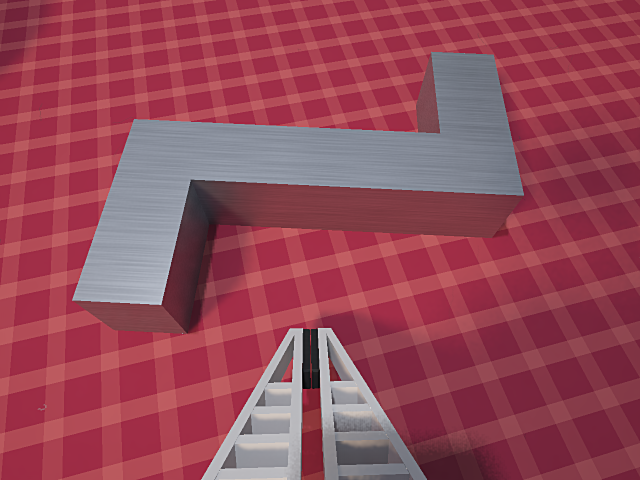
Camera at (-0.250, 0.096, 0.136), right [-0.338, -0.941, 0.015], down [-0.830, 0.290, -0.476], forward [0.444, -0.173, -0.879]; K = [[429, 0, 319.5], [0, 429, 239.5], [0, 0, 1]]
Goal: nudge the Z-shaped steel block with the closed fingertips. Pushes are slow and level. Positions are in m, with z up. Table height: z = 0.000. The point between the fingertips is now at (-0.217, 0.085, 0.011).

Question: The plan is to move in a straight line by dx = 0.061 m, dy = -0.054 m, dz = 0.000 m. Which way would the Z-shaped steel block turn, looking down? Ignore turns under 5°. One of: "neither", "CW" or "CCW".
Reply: CCW
